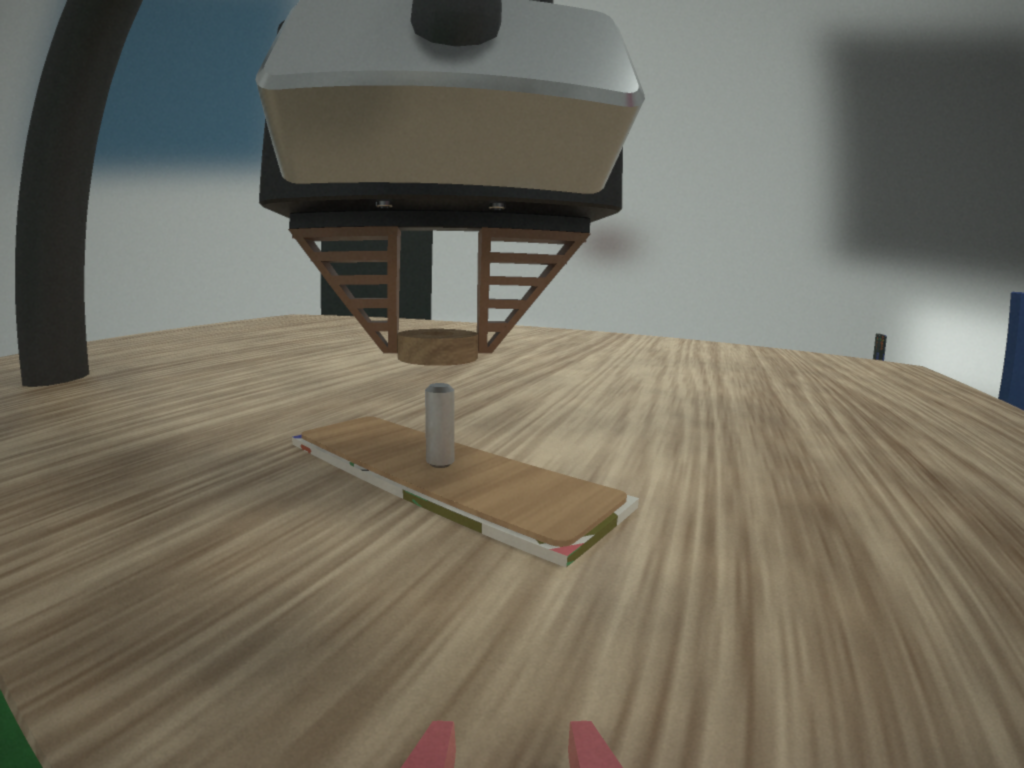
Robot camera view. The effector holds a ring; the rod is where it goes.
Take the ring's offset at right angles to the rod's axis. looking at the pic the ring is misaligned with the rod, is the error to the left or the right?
to the left

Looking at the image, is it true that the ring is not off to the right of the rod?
Yes
